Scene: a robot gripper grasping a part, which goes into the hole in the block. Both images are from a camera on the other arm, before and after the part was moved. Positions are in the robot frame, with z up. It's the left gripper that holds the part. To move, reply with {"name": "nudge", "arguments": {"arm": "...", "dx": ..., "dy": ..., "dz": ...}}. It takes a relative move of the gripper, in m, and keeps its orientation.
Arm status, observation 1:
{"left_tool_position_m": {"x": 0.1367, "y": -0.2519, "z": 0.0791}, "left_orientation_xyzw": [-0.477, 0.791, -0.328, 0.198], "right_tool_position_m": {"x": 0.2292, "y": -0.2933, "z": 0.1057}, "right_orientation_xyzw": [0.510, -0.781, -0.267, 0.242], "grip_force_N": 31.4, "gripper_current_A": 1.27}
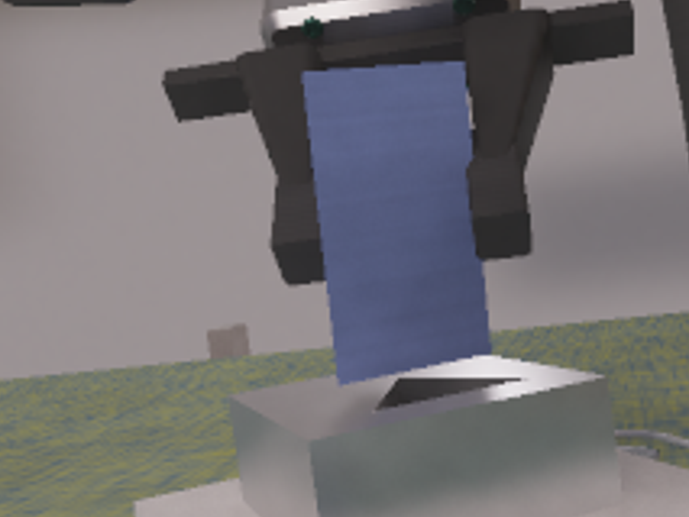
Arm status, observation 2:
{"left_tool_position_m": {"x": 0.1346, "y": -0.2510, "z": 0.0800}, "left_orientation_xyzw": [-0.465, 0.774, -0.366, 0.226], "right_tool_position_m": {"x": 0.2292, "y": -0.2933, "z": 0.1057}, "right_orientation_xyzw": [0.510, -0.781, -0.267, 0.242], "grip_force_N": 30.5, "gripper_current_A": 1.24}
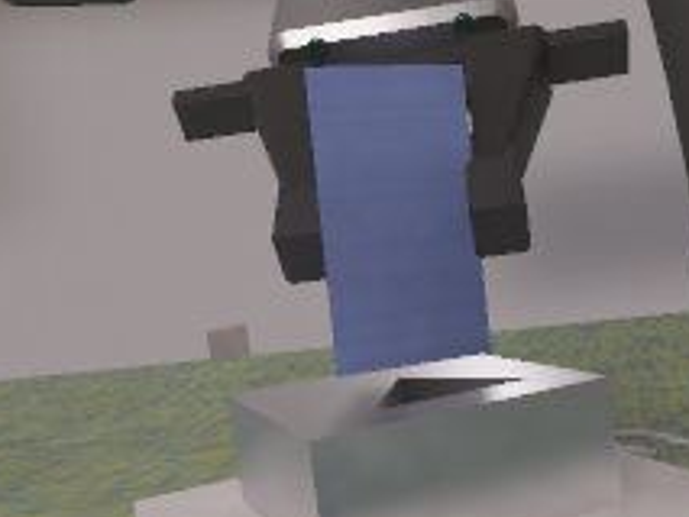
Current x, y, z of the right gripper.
{"x": 0.2292, "y": -0.2933, "z": 0.1057}
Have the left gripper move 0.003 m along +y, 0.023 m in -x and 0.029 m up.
{"name": "nudge", "arguments": {"arm": "left", "dx": -0.0230, "dy": 0.0030, "dz": 0.0290}}
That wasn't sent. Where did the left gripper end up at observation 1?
{"x": 0.1367, "y": -0.2519, "z": 0.0791}
